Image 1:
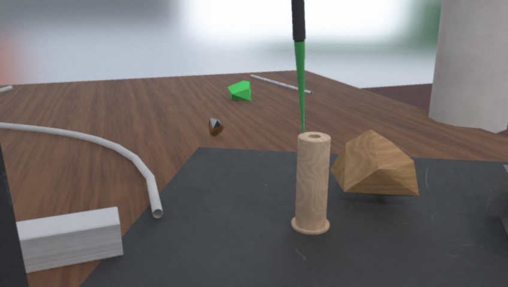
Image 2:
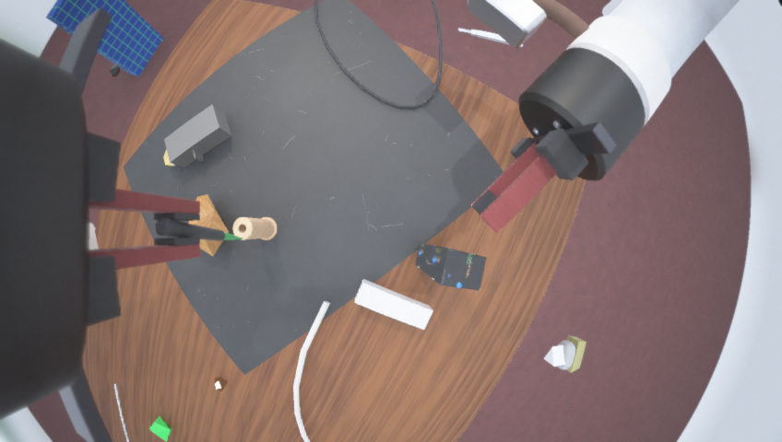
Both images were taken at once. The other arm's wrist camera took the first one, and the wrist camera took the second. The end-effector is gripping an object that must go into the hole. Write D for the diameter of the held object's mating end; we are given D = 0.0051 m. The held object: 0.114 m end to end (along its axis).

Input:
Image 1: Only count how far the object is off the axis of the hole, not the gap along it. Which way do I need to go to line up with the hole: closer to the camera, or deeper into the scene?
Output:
Closer to the camera.

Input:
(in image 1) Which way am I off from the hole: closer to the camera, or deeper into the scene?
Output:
Deeper into the scene.

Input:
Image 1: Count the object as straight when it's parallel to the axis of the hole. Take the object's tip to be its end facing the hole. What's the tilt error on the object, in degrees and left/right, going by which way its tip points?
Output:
4° right

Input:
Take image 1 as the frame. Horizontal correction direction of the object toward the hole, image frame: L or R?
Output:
R

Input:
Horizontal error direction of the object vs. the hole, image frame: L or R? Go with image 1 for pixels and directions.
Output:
L

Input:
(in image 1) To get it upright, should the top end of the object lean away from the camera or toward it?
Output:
away
